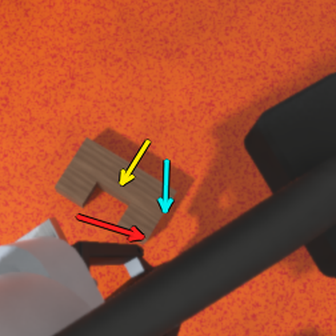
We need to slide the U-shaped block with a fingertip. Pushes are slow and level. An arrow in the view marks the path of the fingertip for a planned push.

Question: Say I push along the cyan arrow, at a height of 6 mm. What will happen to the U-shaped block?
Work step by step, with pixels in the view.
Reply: The push goes from (166, 161) to (165, 210).
In the view, it goes mostly down.
The center of mass is at (116, 189).
The push's line passes right of the center of mass.
Pushing down, right of the center of mass, turns it clockwise.
Answer: It slides, and turns clockwise by about 25° (seen from above).
